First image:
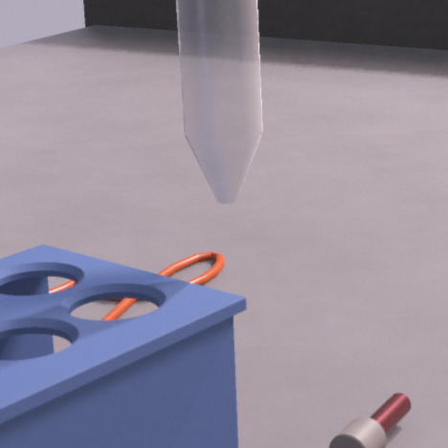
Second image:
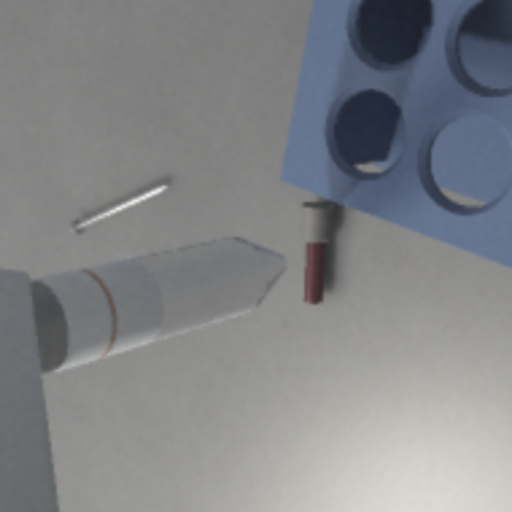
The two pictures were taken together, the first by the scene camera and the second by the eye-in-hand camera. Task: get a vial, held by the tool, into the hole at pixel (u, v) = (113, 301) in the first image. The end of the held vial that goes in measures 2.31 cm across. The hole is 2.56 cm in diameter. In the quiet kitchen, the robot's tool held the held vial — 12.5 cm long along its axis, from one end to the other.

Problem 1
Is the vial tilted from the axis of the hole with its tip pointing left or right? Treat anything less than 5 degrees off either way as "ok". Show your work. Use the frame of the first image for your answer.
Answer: Tip at (227, 201)
50 mm back along its center line: (218, 34)
If it were straight, that would be at (220, 34)
The difference has a component of 1.9 px left
At about 3.48 px/mm, that's 1.9 / 3.48 = 0.5 mm
Its tail end leans asin(0.5 / 50) = 1° that way, so its tip points right
Answer: ok
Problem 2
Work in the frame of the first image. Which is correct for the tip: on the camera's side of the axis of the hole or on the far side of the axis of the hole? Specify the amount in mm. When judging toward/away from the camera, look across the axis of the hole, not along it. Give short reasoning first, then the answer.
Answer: The first image: tip at (227, 201), hole at (113, 301)
The second image: tip at (280, 263), hole at (365, 132)
Let g be the gap along the axis, d the offset away from the first image's camera, and s the offset to the right in the first image
s ≈ 34.2 mm
In the first image it looks 27.2 mm out along the axis: 0.94 g + 0.35 d - 0.02 s = 27.2
In the second image it looks 37.2 mm across the axis (down is positive): 0.91 d + 0.41 s = 37.2
Solving: g = 20.2 mm, d = 25.5 mm
Answer: Far side, 25.5 mm
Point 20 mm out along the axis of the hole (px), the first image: (109, 233)
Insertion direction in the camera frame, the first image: [0.02, 0.95, 0.30]
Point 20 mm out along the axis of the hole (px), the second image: (324, 136)
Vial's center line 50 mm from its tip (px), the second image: (165, 293)
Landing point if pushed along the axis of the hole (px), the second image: (320, 253)
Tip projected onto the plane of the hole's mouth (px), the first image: (229, 265)
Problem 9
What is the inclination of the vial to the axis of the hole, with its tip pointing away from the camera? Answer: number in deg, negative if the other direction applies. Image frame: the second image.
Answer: 1
